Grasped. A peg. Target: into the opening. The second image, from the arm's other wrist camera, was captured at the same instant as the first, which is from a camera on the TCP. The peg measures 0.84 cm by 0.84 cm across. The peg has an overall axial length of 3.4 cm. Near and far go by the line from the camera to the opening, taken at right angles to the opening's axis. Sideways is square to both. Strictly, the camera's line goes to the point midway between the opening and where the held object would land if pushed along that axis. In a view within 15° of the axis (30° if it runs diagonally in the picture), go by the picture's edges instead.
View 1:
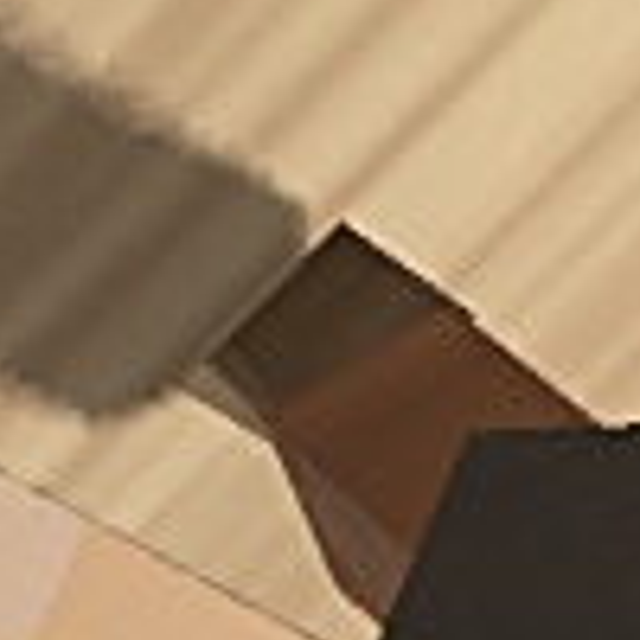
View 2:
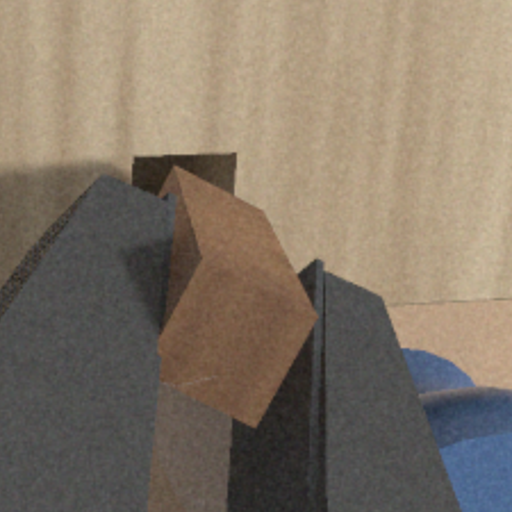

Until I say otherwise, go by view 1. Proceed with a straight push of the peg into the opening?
No. Swing the peg's back end 9° to the left and 13° away from the viewer, pivoting on its tip. Roll it 26° anticlockwise, as seen from its back end. Then push it straight in.
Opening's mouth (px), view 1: (329, 351)
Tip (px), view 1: (391, 446)
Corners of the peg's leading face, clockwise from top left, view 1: (260, 417), (449, 302), (516, 473), (335, 586)
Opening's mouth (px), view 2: (182, 203)
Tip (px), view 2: (195, 232)
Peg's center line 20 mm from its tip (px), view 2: (213, 292)
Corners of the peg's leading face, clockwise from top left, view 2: (174, 164), (263, 211), (216, 298), (126, 254)
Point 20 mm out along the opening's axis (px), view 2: (240, 309)
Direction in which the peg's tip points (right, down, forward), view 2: [-0.06, -0.27, 0.96]
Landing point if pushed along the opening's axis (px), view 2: (179, 203)
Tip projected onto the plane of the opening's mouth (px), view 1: (325, 348)
